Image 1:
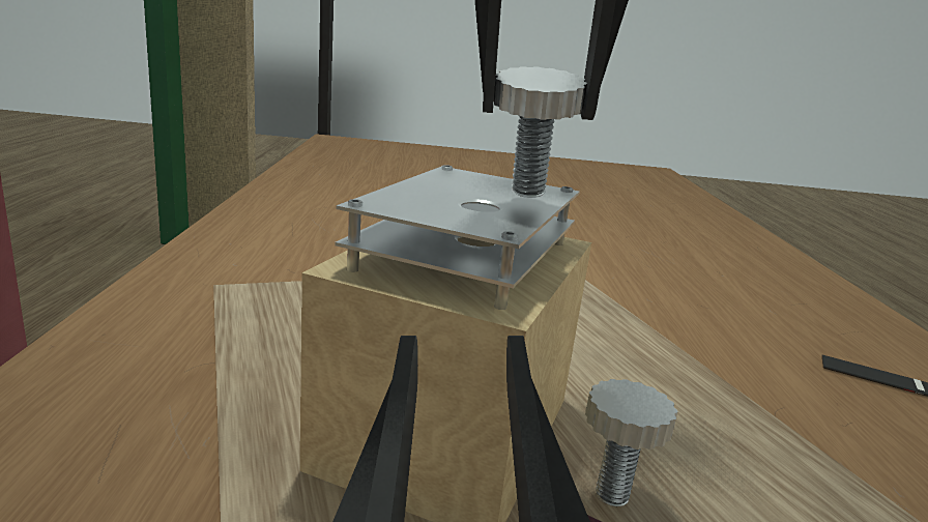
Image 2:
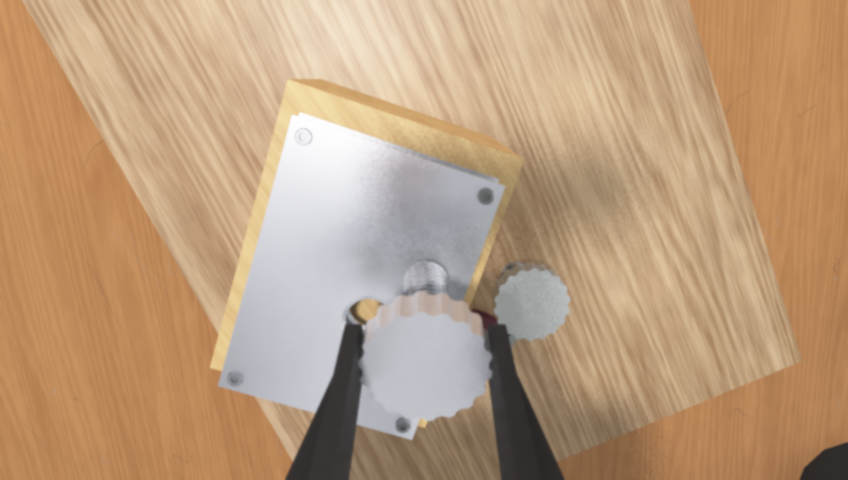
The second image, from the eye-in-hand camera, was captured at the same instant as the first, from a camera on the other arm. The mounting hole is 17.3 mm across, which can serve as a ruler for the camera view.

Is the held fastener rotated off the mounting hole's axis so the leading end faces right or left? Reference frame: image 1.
right
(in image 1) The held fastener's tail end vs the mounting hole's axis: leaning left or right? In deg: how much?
left, 2°
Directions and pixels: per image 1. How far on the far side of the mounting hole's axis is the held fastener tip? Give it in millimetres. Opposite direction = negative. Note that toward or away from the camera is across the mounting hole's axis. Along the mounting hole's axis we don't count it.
+18
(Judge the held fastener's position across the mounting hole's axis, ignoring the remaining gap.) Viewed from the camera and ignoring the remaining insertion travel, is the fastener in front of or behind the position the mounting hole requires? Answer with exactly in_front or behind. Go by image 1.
behind
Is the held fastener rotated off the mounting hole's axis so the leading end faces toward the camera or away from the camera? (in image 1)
away
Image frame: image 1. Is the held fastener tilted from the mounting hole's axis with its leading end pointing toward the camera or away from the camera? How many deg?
away, 12°
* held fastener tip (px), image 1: [528, 190]
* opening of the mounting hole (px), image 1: [480, 205]
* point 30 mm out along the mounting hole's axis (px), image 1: [488, 136]
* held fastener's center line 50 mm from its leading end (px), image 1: [540, 82]
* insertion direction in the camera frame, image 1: [-0.10, 0.94, 0.34]
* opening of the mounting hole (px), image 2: [368, 321]
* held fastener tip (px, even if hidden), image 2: [425, 279]
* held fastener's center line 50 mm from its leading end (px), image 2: [425, 365]
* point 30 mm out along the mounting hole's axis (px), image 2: [363, 355]
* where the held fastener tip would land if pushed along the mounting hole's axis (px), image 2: [425, 275]
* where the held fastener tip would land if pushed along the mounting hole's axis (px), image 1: [526, 200]
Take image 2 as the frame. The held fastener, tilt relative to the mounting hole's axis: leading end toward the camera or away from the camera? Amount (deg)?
toward, 12°
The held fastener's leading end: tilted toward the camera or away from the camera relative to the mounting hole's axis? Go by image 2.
toward
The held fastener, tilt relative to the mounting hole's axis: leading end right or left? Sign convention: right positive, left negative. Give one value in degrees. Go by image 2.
+1
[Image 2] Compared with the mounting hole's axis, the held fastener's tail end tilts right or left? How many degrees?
left, 1°
